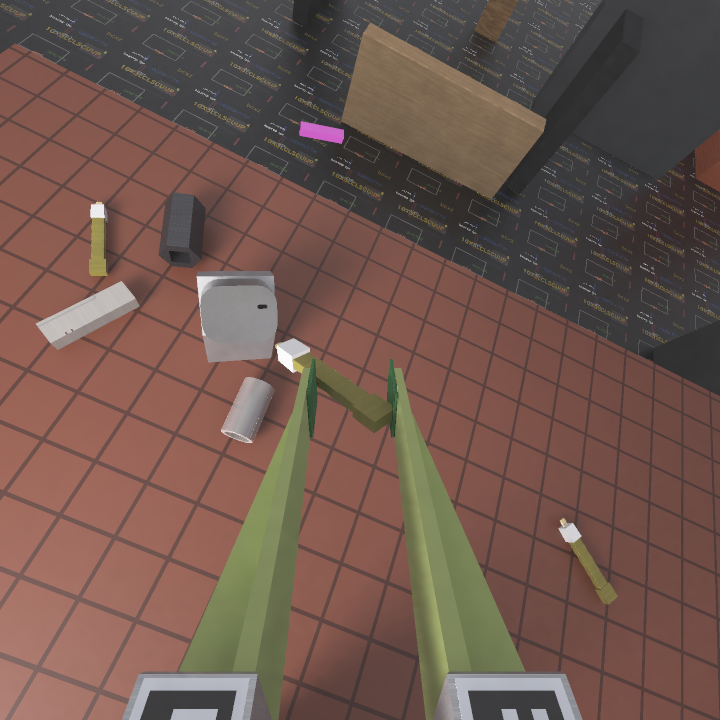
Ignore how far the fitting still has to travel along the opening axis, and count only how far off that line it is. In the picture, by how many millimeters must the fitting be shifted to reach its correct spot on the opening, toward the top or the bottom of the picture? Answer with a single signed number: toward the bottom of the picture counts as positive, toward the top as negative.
-1 mm
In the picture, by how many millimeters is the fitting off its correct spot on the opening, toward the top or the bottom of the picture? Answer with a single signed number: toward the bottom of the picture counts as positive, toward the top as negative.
+1 mm
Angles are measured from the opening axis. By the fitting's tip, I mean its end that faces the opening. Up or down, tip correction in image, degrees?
Down 10°
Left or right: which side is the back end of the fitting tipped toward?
Right
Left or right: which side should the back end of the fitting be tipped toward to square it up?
Left
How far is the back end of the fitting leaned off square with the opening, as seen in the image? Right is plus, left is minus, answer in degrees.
26°
